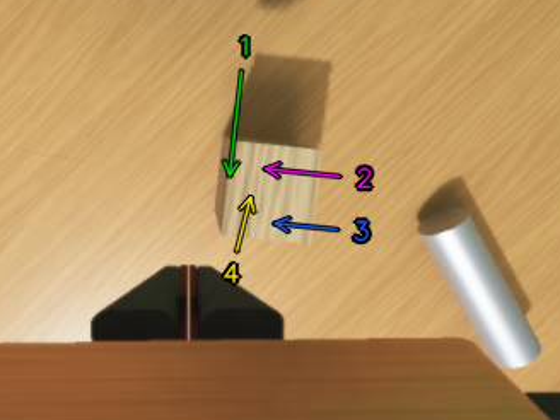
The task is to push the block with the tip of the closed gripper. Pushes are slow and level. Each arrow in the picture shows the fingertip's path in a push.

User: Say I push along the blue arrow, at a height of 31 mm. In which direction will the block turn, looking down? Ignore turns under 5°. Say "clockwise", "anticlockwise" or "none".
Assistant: clockwise
